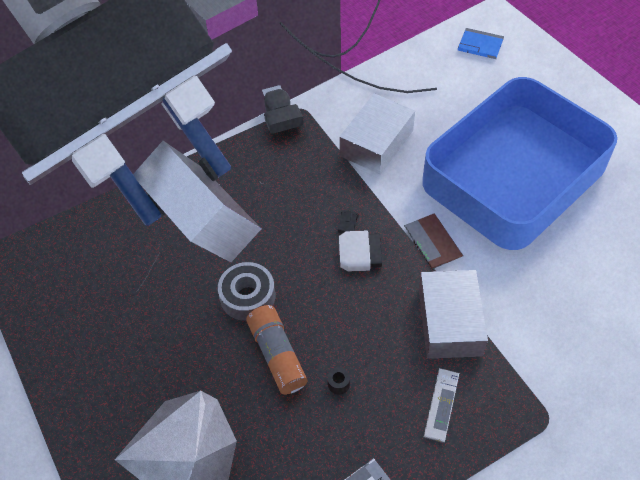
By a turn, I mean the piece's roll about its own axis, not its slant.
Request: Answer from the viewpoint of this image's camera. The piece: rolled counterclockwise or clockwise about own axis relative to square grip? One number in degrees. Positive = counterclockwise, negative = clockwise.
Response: 22
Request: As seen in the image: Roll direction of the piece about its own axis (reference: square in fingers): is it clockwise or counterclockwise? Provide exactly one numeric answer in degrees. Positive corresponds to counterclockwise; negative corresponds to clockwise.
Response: 22
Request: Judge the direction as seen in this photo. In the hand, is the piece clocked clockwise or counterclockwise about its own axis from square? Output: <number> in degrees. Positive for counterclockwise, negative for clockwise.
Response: 22
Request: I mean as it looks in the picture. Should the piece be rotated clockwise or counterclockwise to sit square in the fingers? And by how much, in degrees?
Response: Clockwise, 22°
